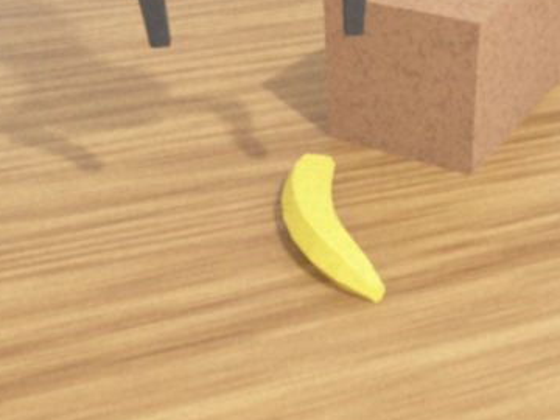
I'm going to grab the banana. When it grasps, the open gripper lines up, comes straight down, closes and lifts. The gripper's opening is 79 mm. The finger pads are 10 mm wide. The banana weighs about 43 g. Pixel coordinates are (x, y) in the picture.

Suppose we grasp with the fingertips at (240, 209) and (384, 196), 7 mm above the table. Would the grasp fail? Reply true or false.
false
